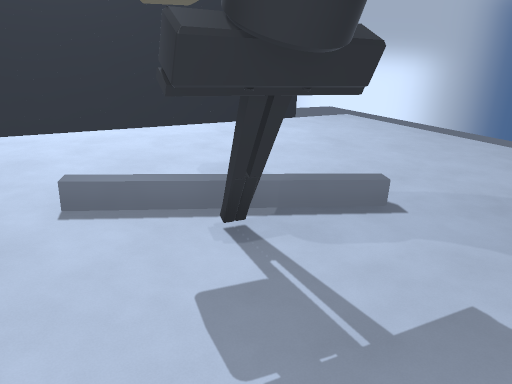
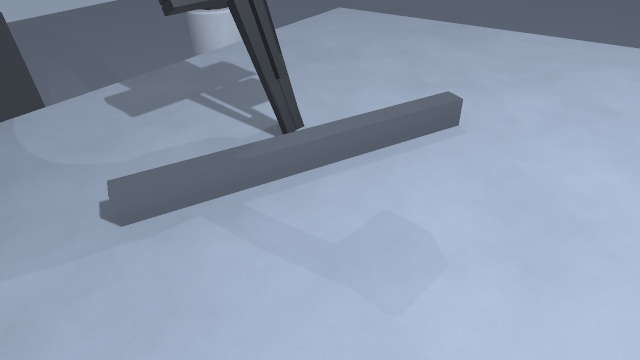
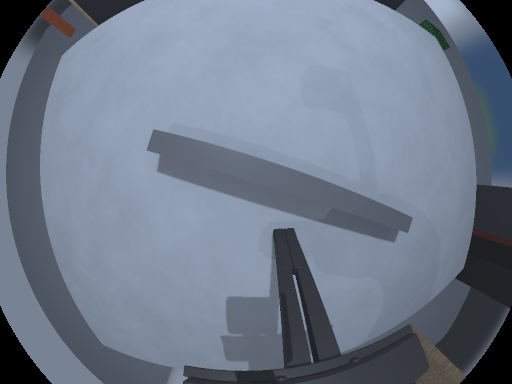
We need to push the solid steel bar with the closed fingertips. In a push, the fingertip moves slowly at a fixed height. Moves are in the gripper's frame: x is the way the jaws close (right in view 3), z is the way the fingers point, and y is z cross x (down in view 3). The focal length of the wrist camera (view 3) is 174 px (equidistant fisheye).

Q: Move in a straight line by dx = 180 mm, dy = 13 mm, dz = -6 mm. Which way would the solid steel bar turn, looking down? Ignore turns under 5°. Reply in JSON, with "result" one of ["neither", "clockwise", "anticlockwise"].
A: {"result": "neither"}
